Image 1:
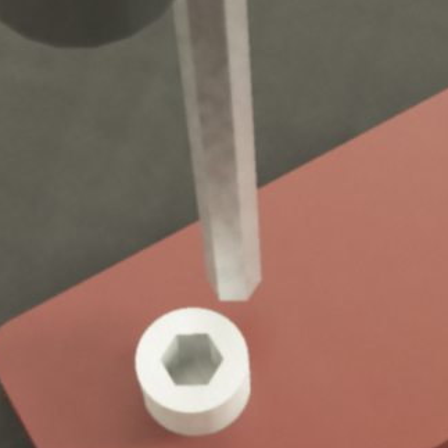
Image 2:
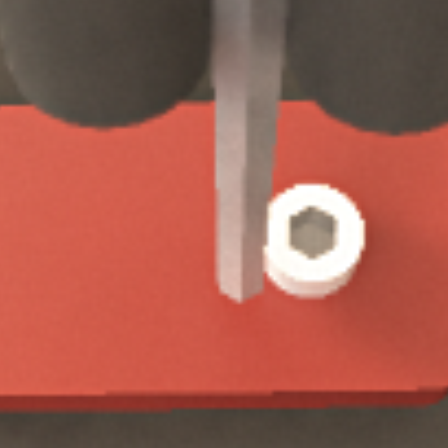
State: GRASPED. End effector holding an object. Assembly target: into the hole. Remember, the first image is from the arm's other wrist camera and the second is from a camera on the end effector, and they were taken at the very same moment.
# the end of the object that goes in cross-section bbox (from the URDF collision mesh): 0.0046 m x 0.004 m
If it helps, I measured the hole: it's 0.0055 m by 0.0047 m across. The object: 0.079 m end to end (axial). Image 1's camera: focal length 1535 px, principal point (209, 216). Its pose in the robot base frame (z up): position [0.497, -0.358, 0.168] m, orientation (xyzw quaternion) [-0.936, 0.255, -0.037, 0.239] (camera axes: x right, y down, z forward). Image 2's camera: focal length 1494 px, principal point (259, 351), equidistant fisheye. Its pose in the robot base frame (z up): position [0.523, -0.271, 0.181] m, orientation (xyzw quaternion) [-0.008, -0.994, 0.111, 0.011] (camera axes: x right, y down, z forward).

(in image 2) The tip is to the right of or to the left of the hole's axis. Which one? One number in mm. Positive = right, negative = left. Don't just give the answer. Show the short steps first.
Tip at (241, 279), hole at (312, 232)
Gap along the axis ≈ 0.2 mm
Pushed straight in, it lands at (241, 279)
Its miss has a component of 66.1 px left
Scale that way ≈ 10.96 px/mm
Offset = 66.1 / 10.96 = 6.0 mm
Answer: -6.0

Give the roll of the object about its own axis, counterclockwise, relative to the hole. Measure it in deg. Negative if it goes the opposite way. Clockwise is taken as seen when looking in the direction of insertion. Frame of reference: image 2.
-2

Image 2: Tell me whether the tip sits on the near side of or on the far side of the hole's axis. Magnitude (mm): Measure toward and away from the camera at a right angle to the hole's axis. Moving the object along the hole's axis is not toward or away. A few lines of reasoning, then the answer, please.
Image 2: tip at (241, 279), hole at (312, 232)
Image 1: tip at (234, 280), hole at (191, 359)
Let g be the gap along the axis, d the offset away from image 2's camera, and s the offset to the right in image 2
s ≈ -6.0 mm
In image 2 it looks -5.3 mm out along the axis: 0.3 g + 0.95 d + 0.07 s = -5.3
In image 1 it looks 6.0 mm out along the axis: 0.39 g - 0.9 d - 0.21 s = 6.0
Solving: g = 0.2 mm, d = -5.2 mm
Answer: Near side, 5.2 mm

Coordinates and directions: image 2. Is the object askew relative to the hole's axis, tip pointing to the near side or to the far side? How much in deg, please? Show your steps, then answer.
If it were straight, the object would be seen about 16° from end-on
It's seen about 16° from end-on
Its top leans 16 - 16 = 0°
Answer: 0°

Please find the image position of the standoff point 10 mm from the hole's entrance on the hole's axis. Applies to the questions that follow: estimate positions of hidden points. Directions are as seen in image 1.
(183, 309)

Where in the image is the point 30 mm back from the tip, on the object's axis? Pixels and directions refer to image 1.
(217, 90)

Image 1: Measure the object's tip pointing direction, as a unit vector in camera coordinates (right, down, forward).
[0.05, 0.47, 0.88]

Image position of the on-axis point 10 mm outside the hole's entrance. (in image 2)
(319, 197)

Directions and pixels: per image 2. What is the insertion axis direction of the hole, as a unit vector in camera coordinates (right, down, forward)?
[-0.02, 0.22, 0.98]

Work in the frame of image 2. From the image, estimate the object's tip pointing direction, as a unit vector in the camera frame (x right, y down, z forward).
[-0.02, 0.22, 0.98]

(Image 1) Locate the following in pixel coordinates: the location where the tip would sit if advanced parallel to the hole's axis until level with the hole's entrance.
(234, 281)
